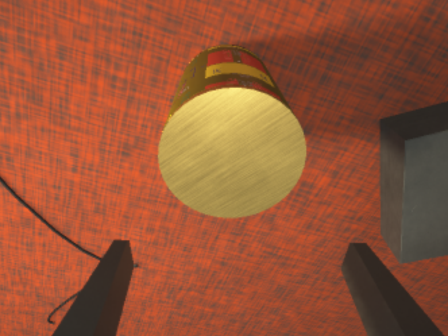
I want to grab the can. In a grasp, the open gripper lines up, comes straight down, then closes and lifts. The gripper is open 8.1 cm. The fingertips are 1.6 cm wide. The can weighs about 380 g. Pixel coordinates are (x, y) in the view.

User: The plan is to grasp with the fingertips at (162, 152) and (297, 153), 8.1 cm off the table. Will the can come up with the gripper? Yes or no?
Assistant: Yes
